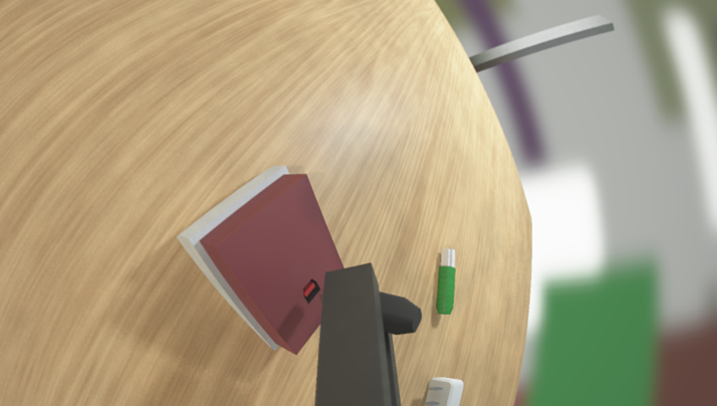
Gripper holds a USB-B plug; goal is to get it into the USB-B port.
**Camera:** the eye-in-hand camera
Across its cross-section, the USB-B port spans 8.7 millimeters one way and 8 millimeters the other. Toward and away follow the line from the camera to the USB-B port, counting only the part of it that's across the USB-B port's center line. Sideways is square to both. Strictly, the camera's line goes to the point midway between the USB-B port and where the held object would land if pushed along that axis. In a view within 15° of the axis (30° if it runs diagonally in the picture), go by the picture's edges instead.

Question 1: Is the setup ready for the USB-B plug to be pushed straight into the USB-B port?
Yes. It's lined up and straight, so push it straight in.
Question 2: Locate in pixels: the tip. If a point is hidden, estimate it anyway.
(325,294)
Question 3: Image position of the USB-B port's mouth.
(311,290)
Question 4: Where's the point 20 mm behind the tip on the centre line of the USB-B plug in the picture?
(370,308)
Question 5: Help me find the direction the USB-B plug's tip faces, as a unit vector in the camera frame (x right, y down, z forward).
[-0.83, -0.06, 0.56]
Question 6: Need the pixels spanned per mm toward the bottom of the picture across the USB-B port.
2.4
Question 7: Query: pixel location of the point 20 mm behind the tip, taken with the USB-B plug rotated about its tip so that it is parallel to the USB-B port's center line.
(370,308)
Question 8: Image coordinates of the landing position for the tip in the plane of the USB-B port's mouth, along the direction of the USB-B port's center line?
(311,289)
